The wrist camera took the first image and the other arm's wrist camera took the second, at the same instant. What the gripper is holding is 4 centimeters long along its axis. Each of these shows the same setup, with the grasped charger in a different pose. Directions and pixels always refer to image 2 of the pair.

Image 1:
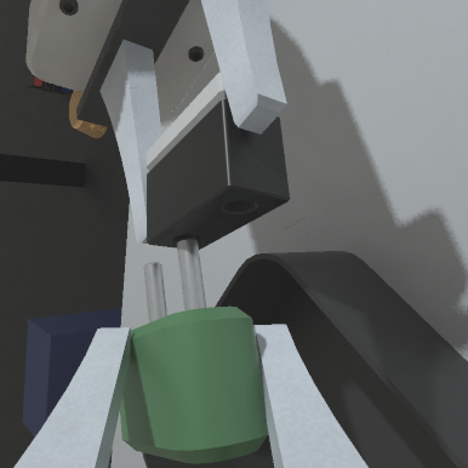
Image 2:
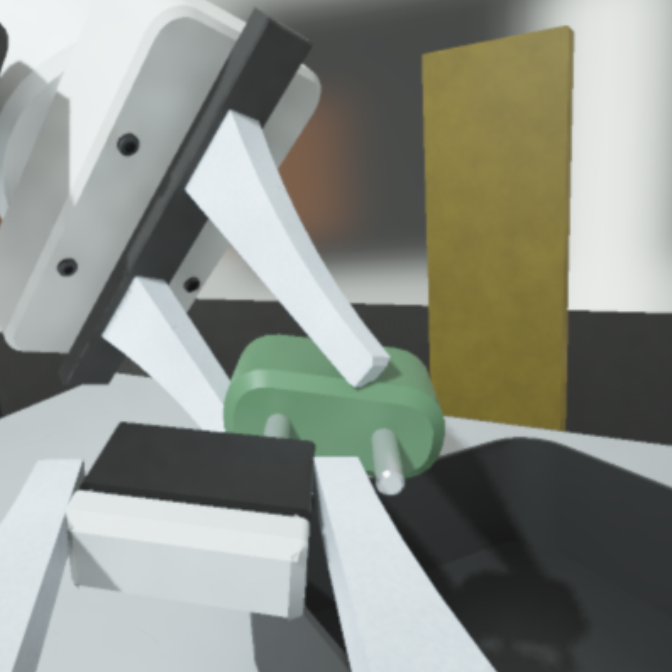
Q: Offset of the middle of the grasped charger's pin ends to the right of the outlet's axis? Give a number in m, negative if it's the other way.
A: 0.018

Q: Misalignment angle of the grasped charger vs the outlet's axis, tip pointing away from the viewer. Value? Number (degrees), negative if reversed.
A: -5

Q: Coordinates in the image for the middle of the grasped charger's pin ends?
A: (329, 475)

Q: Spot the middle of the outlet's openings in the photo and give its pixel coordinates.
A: (214, 463)

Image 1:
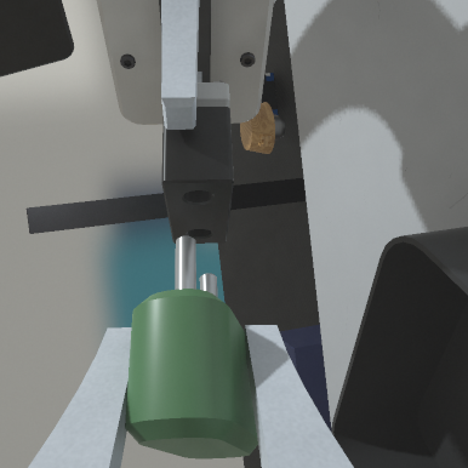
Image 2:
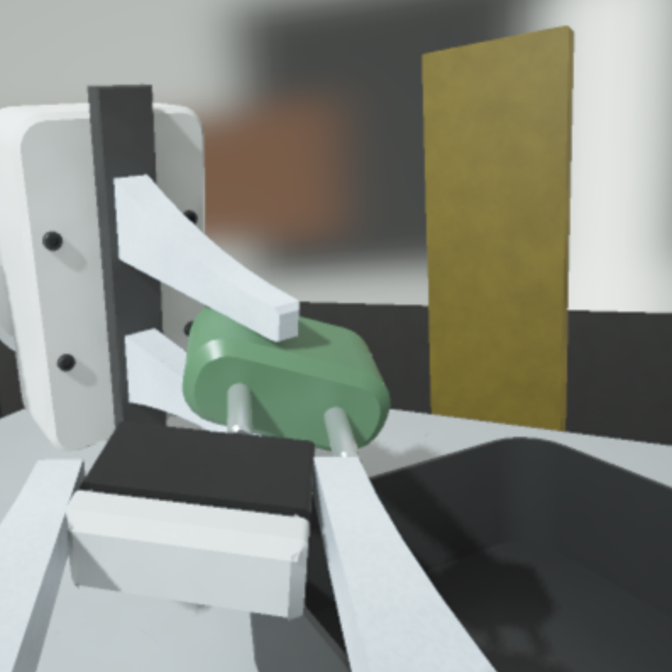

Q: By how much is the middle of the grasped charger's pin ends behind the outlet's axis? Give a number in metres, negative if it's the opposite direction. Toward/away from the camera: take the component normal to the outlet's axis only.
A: -0.003

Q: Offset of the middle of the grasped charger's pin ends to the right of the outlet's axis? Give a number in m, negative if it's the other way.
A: 0.012

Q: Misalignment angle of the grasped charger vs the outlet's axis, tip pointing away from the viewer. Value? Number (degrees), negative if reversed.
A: -2

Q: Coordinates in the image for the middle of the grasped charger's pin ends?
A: (294, 451)

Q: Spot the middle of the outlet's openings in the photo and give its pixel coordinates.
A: (214, 463)

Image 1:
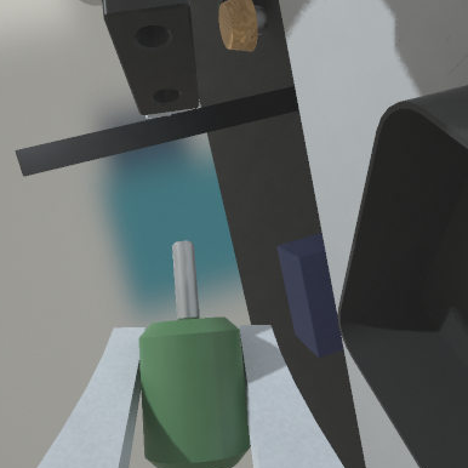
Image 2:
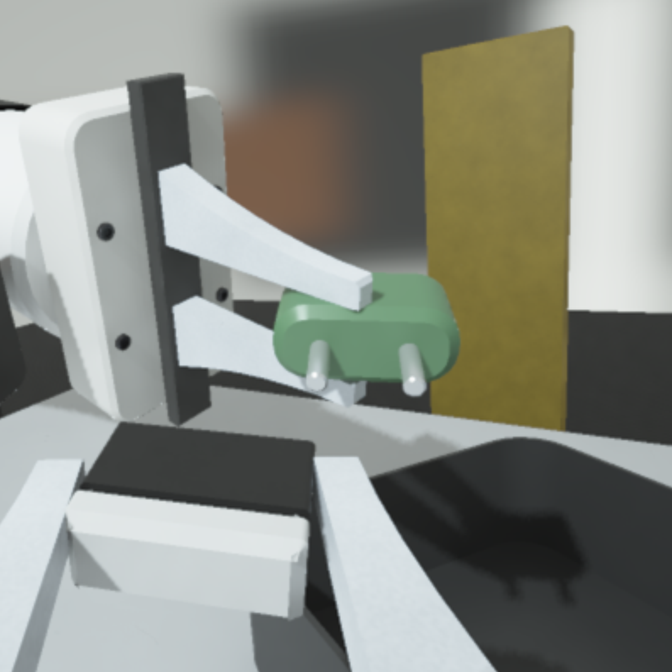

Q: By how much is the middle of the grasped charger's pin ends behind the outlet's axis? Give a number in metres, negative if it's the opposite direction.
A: -0.003

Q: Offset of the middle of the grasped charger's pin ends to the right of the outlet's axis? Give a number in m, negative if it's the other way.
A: 0.025

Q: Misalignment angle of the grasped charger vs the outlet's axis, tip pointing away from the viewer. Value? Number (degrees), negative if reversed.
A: 3

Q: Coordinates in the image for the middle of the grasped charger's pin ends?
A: (365, 385)

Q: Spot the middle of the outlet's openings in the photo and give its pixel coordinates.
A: (214, 463)

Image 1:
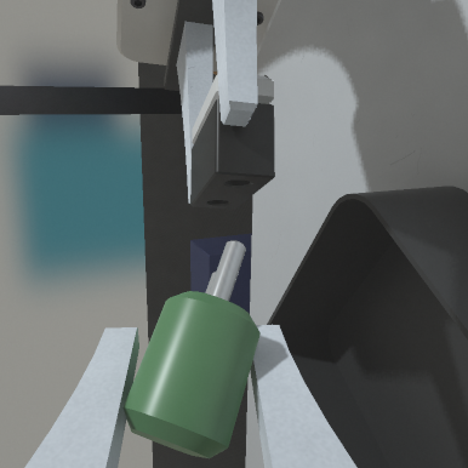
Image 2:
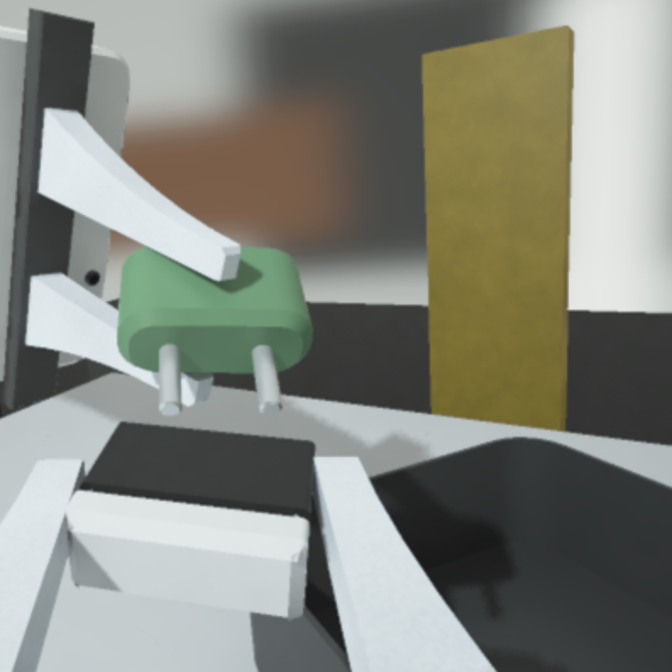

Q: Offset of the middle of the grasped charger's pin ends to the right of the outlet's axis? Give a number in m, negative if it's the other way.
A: -0.002

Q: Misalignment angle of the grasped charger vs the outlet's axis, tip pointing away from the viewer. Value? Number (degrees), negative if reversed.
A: 17

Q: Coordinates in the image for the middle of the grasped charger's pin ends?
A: (221, 410)

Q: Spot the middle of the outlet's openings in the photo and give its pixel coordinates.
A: (214, 463)

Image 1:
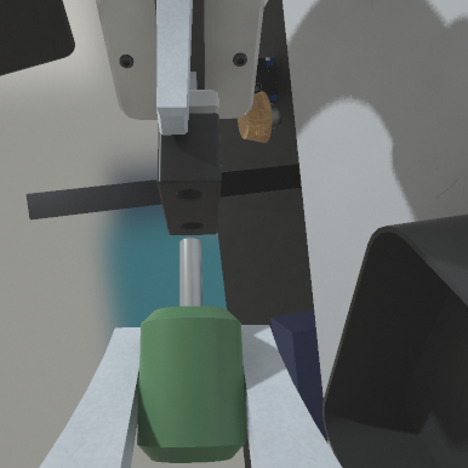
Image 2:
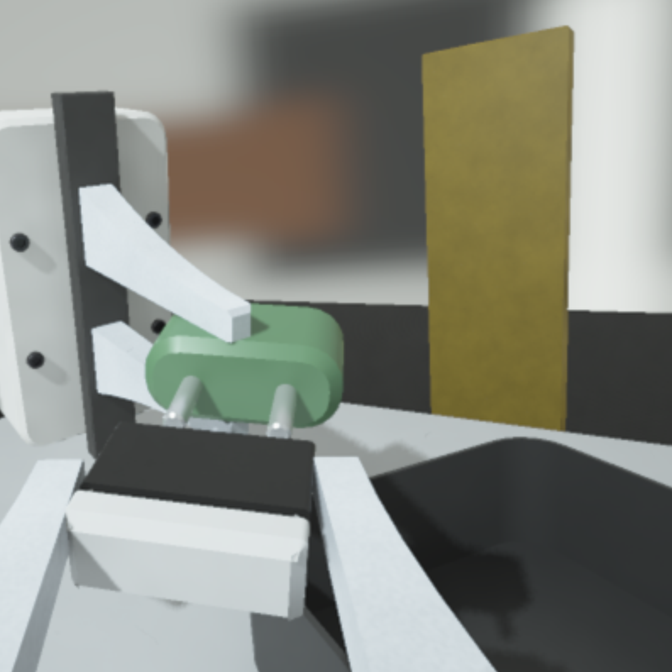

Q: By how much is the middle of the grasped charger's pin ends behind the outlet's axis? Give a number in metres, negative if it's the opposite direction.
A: 0.000

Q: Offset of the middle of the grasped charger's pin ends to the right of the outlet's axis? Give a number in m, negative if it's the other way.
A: 0.000

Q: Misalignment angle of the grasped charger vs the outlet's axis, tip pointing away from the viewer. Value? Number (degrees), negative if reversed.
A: 0

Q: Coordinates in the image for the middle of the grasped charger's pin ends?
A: (225, 430)

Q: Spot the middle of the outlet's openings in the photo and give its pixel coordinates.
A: (214, 463)

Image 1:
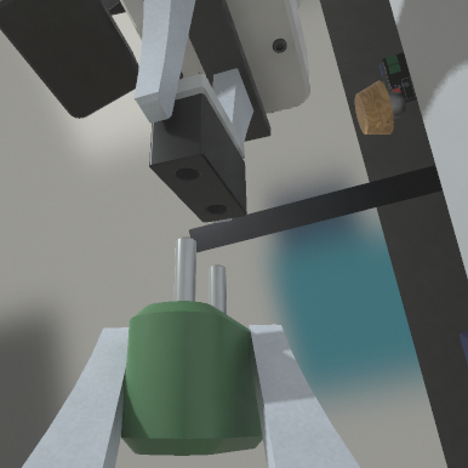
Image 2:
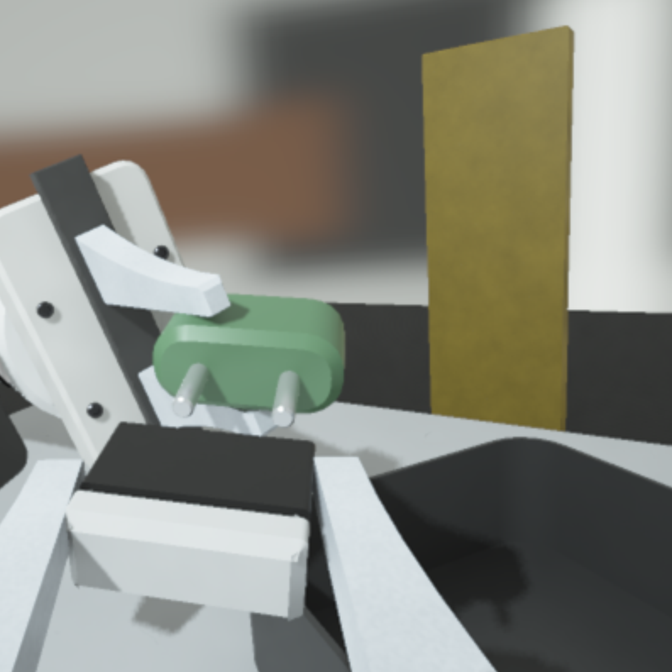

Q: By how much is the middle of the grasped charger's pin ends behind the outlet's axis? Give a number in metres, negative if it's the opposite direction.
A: 0.000

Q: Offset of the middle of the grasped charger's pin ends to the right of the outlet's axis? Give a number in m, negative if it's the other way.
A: 0.000

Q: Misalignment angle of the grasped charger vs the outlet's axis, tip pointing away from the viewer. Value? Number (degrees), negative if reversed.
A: 0

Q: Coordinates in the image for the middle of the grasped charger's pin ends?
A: (231, 413)

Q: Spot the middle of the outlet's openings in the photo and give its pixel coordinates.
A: (214, 463)
